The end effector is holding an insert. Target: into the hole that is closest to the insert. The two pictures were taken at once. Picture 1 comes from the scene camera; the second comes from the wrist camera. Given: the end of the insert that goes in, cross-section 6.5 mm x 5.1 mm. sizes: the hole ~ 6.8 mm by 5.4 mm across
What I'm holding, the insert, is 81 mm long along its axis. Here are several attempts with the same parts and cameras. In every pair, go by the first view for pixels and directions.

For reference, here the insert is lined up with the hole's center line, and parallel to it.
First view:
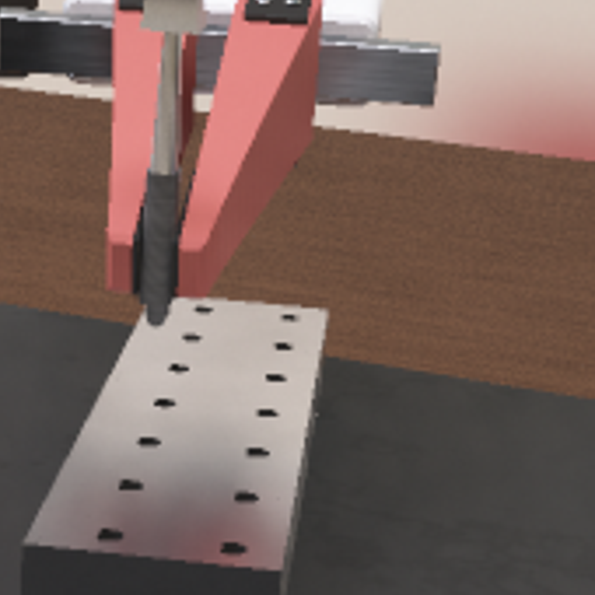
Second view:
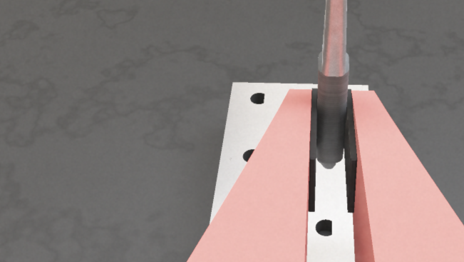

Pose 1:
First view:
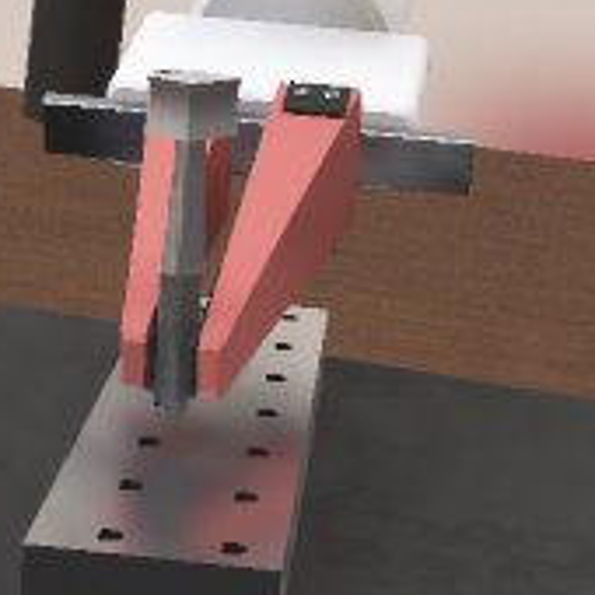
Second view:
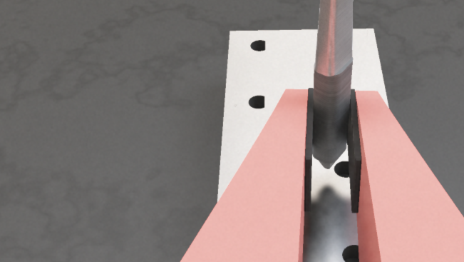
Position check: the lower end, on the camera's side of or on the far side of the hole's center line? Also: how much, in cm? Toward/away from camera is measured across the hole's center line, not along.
0.2 cm to the far side
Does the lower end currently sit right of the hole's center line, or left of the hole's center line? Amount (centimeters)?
0.6 cm right
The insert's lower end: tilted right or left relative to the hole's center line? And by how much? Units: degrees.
0°
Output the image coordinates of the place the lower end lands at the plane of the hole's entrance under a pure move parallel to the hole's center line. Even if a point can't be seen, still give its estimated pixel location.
(170, 439)

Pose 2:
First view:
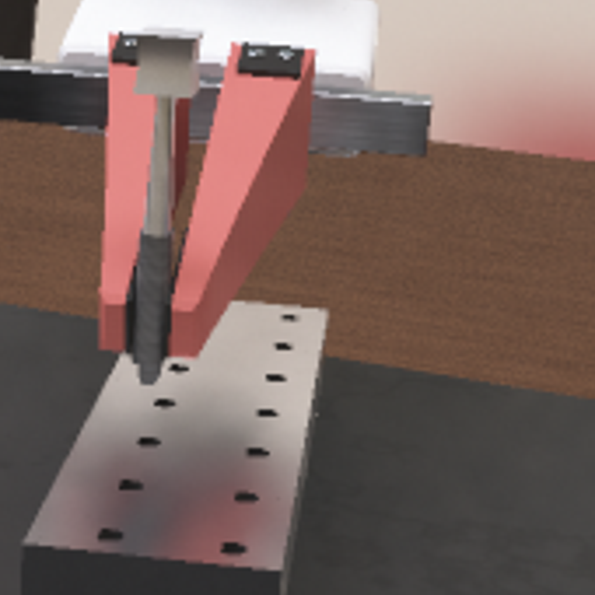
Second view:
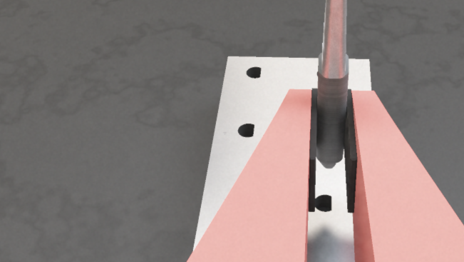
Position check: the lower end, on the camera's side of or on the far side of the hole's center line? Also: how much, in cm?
0.2 cm to the camera's side
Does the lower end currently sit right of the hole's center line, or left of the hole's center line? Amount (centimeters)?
0.1 cm left
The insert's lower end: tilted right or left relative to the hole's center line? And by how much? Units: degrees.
0°
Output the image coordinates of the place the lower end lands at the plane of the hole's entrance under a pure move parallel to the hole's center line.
(142, 443)

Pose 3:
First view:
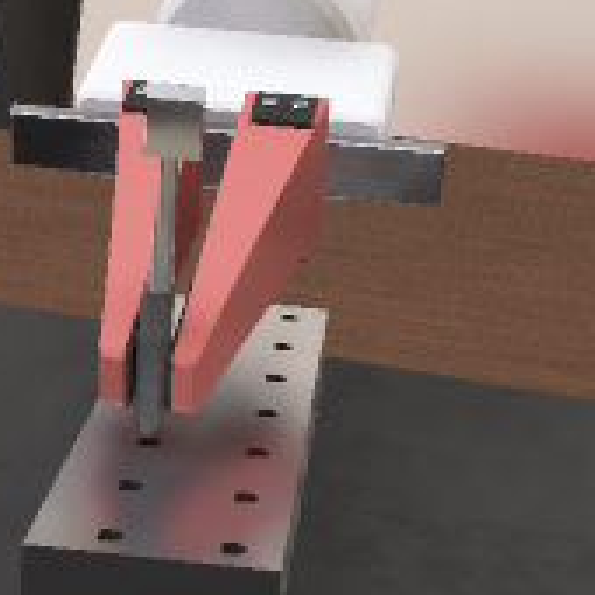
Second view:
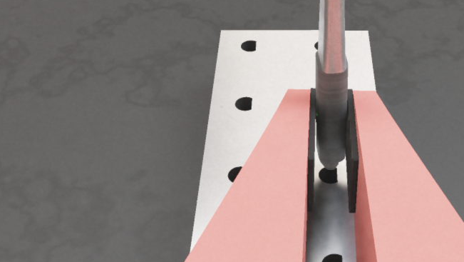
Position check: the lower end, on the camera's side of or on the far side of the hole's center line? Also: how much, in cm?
0.1 cm to the camera's side
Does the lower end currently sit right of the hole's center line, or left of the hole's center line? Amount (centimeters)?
0.0 cm
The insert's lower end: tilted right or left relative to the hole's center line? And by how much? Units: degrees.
1° left
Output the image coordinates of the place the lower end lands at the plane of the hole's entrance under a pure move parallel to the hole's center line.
(145, 443)

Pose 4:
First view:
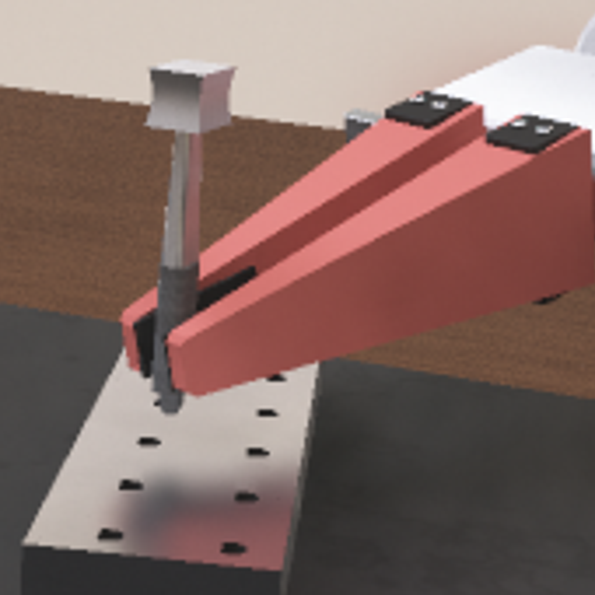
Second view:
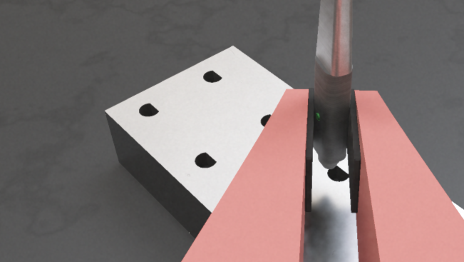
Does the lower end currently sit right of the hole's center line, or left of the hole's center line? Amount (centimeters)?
0.5 cm right
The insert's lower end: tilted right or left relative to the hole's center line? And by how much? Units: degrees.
0°
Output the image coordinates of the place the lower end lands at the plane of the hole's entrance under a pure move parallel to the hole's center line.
(167, 442)

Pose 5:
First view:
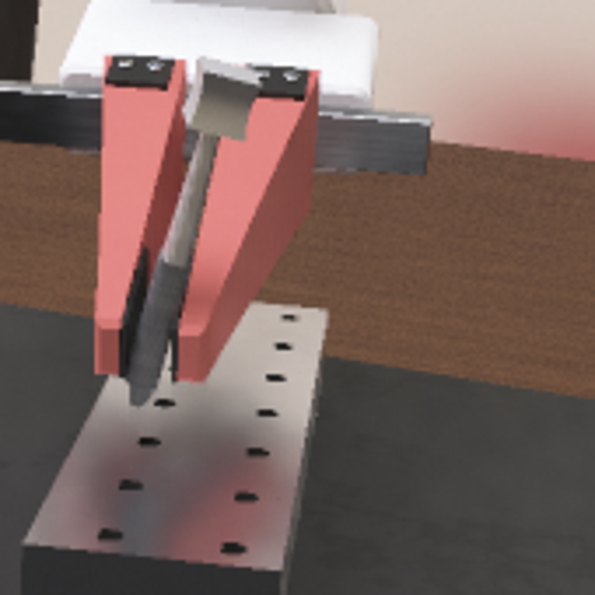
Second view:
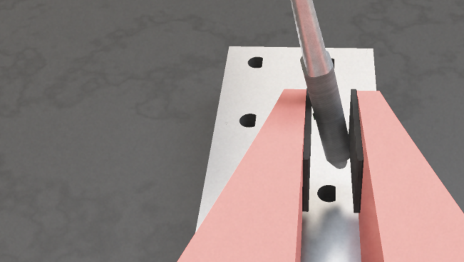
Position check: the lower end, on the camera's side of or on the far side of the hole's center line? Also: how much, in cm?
0.2 cm to the camera's side
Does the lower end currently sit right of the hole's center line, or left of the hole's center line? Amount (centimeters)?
0.3 cm left
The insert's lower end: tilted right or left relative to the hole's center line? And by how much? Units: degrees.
12° left
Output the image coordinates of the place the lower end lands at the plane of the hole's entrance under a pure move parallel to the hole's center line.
(132, 443)
